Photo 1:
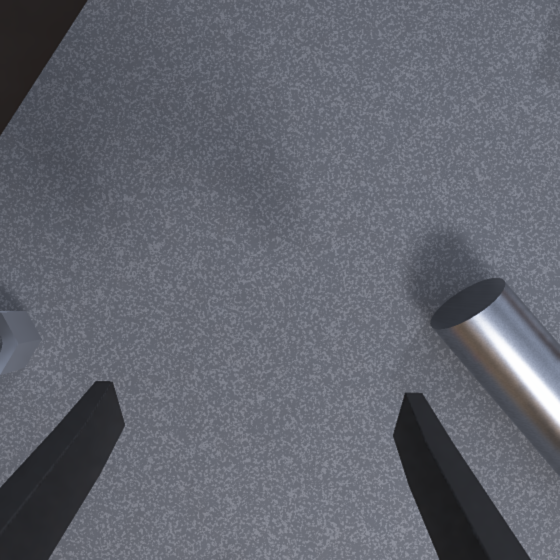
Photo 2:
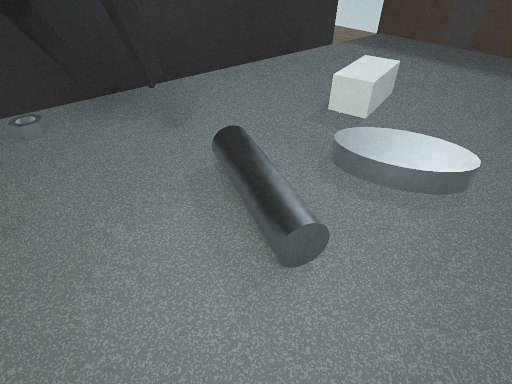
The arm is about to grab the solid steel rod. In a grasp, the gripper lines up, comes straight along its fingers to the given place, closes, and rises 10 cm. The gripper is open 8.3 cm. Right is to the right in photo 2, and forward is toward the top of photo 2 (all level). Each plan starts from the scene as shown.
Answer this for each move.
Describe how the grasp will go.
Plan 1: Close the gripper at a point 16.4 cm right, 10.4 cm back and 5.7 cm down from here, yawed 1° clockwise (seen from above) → A finger hits the solid steel rod on the way in.
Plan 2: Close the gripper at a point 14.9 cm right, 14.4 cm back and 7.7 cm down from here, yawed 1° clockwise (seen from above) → It slips out as the fingers close.
